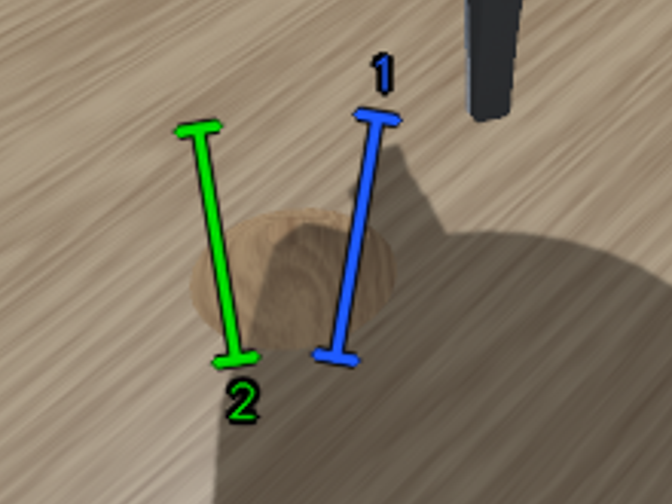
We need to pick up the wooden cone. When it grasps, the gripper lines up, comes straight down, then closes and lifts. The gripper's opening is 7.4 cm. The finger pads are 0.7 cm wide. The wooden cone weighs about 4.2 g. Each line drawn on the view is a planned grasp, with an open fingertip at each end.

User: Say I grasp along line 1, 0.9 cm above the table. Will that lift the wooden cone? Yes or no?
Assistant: No
